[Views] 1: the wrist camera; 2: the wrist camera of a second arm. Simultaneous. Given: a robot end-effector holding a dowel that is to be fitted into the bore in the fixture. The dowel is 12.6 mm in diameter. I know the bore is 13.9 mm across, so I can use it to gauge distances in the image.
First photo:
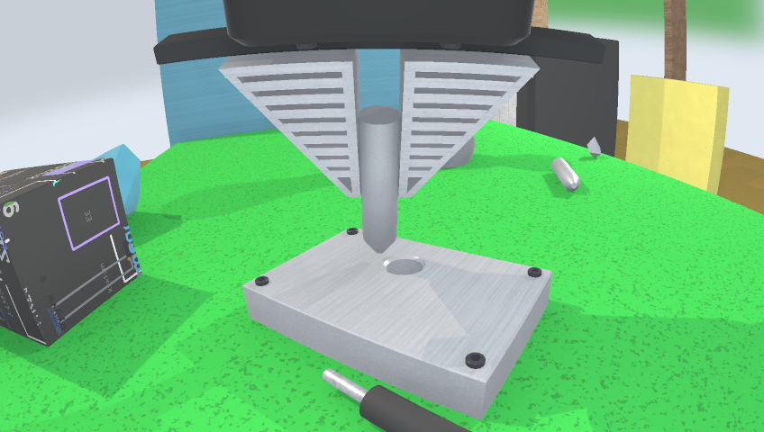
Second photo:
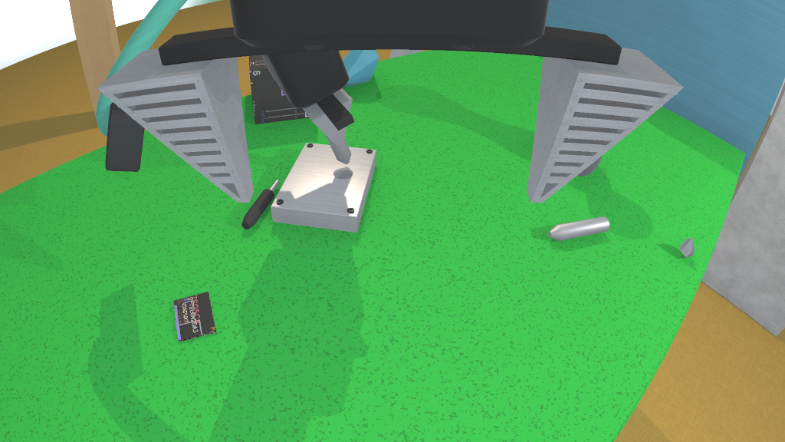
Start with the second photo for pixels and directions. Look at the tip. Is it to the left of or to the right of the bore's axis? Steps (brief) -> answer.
Tip at (346, 162), bore at (343, 173)
Gap along the axis ≈ 3.6 mm
Pushed straight in, it lands at (346, 165)
Its miss has a component of 3.6 px to the right
Scale that way ≈ 1.23 px/mm
Offset = 3.6 / 1.23 = 2.9 mm
Answer: right
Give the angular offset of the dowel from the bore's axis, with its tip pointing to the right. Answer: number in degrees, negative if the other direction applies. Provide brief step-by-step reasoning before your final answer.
Tip at (346, 162)
10 mm back along its center line: (342, 153)
If it were straight, that would be at (346, 151)
The difference has a component of 3.9 px to the left
At about 1.25 px/mm, that's 3.9 / 1.25 = 3.1 mm
Its back end leans asin(3.1 / 10) = 18° that way, so its tip points to the right
Answer: 18
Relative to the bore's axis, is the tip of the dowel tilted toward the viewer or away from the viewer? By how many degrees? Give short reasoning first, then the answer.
Tip at (346, 162)
10 mm back along its center line: (342, 153)
If it were straight, that would be at (346, 151)
The difference has a component of 1.2 px toward the viewer
At about 0.64 px/mm, that's 1.2 / 0.64 = 1.9 mm
Its back end leans asin(1.9 / 10) = 11° that way, so its tip points away from the viewer
Answer: away, 11 degrees
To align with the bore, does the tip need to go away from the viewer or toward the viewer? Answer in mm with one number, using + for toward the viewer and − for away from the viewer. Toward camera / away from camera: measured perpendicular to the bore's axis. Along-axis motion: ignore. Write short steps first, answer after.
The second photo: tip at (346, 162), bore at (343, 173)
The first photo: tip at (379, 249), bore at (404, 264)
Let g be the gap along the axis, d the offset away from the second photo's camera, and s the offset to the right in the second photo
s ≈ 3.0 mm
In the second photo it looks 9.1 mm out along the axis: 0.83 g + 0.56 d = 9.1
In the first photo it looks -9.2 mm across the axis (right is positive): -0.93 d + 0.36 s = -9.2
Solving: g = 3.5 mm, d = 11.1 mm
Answer: 11.1
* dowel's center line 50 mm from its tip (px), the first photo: (379, 137)
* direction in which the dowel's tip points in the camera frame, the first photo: [0.00, 0.74, 0.67]
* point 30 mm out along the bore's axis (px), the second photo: (343, 140)
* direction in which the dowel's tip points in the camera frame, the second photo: [0.24, 0.58, 0.78]
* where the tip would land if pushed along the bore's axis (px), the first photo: (380, 257)
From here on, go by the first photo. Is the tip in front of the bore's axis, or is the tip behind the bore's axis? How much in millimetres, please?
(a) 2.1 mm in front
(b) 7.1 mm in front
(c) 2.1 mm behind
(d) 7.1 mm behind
d
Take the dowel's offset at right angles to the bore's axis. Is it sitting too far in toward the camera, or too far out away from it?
Too far out away from it
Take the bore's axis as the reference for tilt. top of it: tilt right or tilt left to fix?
left
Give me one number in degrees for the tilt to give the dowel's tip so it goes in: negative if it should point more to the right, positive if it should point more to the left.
-3°
